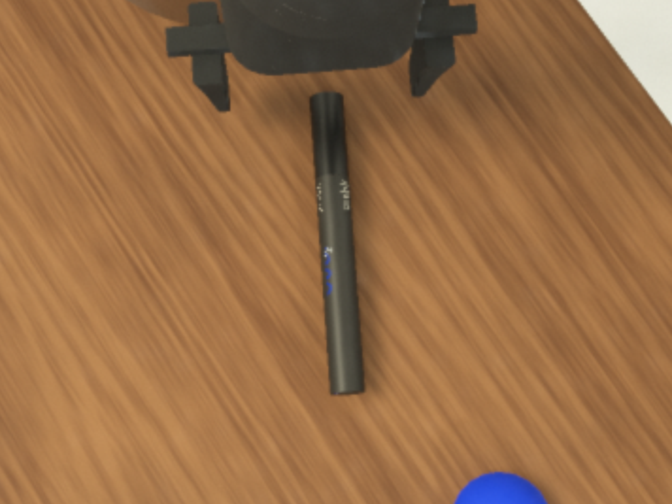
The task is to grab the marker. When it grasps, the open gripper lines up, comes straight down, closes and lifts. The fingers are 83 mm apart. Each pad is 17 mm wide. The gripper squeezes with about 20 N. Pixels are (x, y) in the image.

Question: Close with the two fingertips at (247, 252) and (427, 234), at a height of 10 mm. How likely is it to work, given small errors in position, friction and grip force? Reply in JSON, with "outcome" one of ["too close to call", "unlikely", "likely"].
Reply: {"outcome": "too close to call"}
